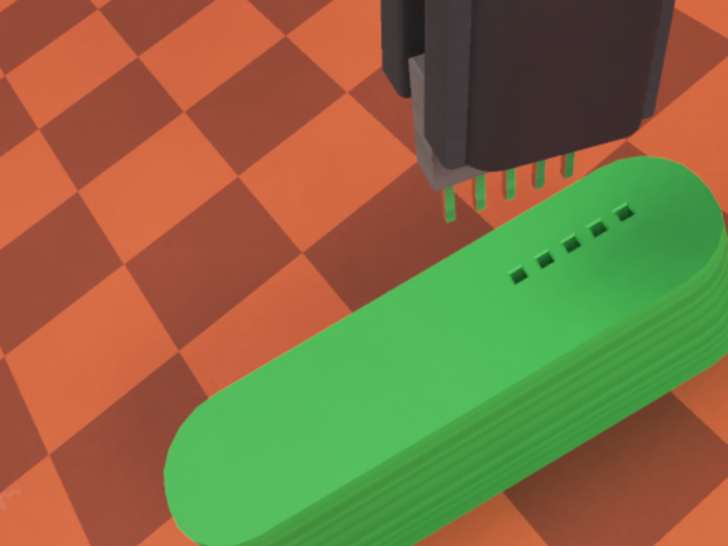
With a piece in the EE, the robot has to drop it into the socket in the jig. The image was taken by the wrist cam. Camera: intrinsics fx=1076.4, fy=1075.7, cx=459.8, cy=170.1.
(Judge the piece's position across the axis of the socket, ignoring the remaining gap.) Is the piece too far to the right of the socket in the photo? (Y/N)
N
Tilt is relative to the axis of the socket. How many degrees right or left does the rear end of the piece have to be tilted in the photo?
17° left.
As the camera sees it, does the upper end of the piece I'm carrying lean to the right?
Yes
